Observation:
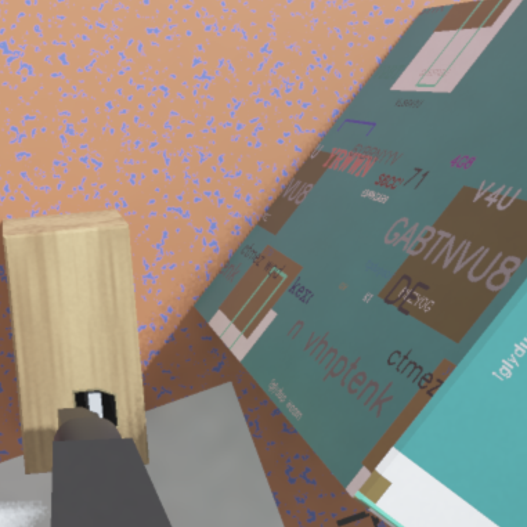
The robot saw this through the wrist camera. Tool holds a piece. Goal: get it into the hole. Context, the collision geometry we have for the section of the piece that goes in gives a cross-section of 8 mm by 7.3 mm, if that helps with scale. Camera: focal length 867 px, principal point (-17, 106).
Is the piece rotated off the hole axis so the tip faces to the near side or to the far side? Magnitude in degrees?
3° to the far side

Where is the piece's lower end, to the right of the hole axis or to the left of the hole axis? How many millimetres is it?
3.9 mm left

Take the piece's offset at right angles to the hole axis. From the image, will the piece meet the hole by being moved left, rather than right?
No

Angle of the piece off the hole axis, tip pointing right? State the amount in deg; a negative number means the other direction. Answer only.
-3

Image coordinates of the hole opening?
(96, 412)

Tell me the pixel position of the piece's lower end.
(78, 429)

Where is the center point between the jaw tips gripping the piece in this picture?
(92, 494)

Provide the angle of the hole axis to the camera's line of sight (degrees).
22

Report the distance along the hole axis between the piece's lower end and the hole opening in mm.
7.4 mm

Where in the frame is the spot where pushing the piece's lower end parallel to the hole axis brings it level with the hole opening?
(75, 413)

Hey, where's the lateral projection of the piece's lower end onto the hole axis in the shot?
(100, 428)
